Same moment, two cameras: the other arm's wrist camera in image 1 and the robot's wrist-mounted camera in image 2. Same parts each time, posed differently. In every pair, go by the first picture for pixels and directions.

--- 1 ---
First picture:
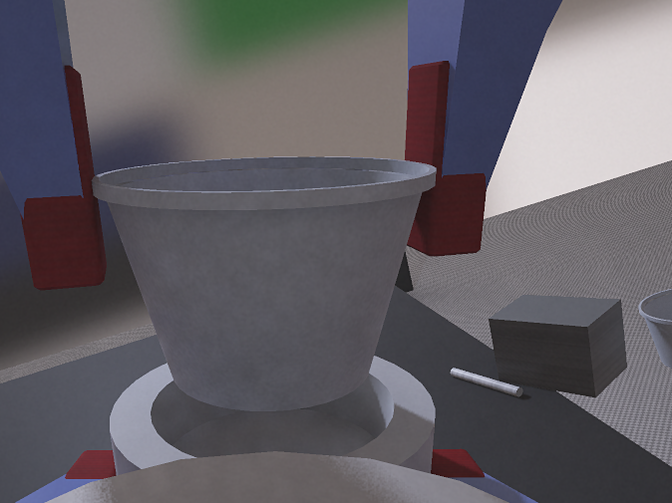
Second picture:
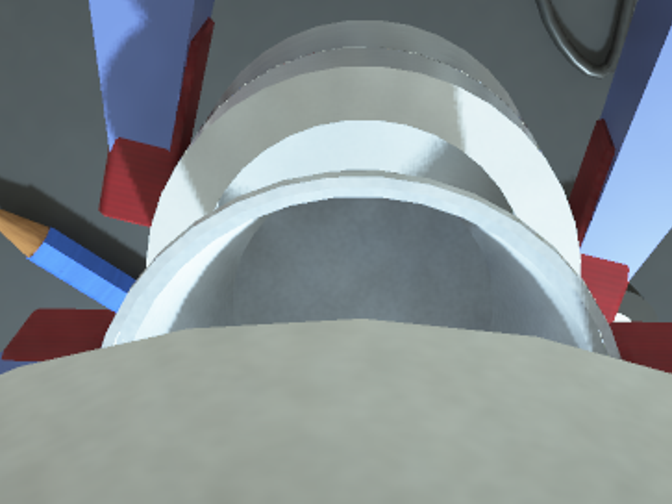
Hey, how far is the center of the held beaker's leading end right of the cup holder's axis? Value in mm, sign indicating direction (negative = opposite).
0

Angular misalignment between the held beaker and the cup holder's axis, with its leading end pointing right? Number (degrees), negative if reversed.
0.0
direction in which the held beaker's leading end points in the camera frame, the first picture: [0.03, 0.93, 0.37]
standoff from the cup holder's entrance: 7 mm

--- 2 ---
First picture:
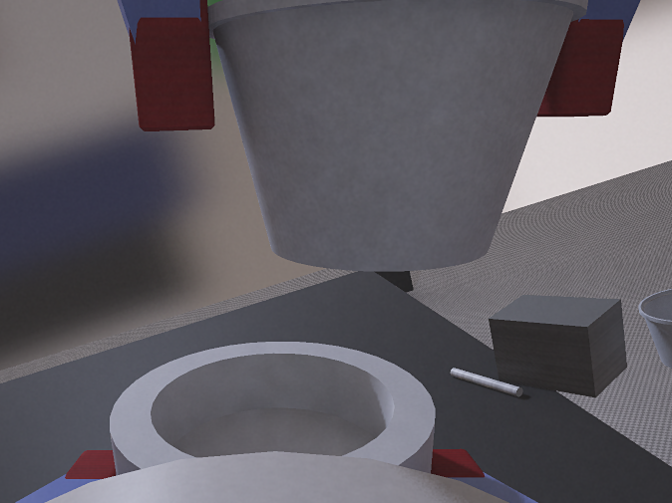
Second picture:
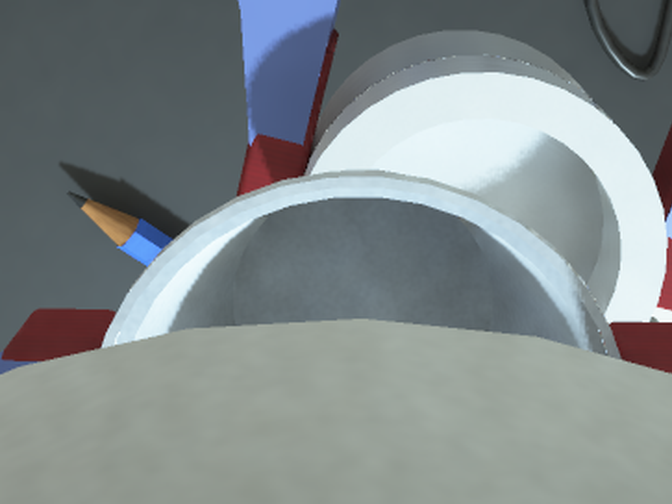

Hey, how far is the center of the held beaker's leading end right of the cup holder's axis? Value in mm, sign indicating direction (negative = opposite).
18

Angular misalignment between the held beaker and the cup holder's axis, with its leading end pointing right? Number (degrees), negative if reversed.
0.0
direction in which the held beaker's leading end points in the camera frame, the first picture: [0.03, 0.93, 0.37]
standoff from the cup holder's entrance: 28 mm
